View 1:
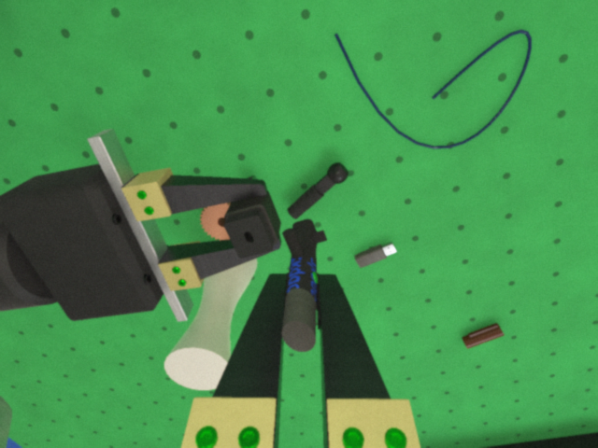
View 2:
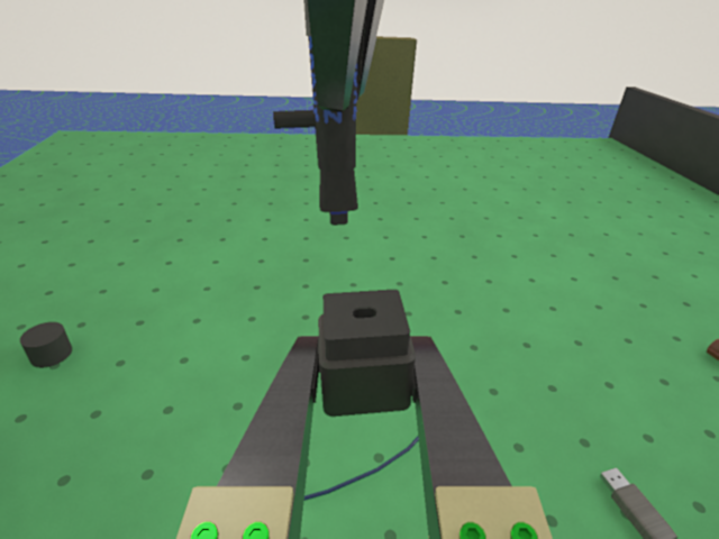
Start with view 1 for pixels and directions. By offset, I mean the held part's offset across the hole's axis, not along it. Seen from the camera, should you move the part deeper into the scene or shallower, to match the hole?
Deeper

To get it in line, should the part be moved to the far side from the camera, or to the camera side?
To the far side from the camera, 17 mm.

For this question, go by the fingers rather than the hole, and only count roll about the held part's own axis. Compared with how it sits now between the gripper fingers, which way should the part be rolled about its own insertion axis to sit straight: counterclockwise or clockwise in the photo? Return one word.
clockwise

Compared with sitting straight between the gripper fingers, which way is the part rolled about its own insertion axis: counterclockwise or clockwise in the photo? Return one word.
counterclockwise

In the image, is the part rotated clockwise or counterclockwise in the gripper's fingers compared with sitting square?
counterclockwise

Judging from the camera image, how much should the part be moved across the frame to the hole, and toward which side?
22 mm toward the left

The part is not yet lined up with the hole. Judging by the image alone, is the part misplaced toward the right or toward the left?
Toward the right
